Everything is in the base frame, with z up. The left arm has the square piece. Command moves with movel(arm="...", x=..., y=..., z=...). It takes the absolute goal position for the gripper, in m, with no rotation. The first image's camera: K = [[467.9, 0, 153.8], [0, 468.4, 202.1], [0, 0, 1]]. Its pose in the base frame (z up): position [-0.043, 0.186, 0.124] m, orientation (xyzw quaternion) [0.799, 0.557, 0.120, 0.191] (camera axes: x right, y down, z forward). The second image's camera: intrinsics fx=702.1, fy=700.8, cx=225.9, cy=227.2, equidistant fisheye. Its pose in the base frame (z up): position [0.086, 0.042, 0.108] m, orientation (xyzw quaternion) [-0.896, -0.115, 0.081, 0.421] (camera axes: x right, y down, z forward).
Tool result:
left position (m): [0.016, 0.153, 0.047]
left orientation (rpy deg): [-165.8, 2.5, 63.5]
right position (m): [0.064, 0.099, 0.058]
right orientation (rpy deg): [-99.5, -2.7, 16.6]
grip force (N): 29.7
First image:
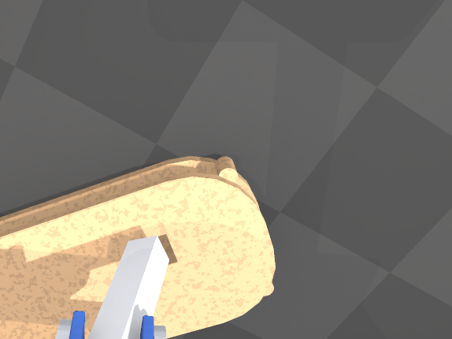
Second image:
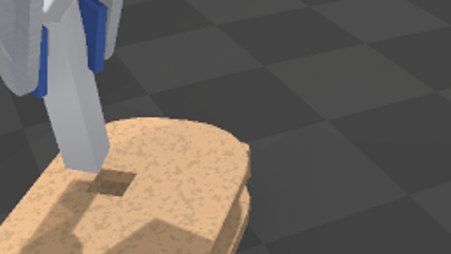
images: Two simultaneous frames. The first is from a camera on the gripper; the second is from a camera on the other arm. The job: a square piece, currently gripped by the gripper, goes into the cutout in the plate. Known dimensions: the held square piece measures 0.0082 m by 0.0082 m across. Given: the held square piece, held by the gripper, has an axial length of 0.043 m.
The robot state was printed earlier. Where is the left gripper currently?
[0.016, 0.153, 0.047]

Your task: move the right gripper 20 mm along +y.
movel(arm="right", x=0.064, y=0.119, z=0.058)

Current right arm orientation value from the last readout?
[-99.5, -2.7, 16.6]

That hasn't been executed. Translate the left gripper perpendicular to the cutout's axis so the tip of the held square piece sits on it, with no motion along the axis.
movel(arm="left", x=0.021, y=0.153, z=0.047)
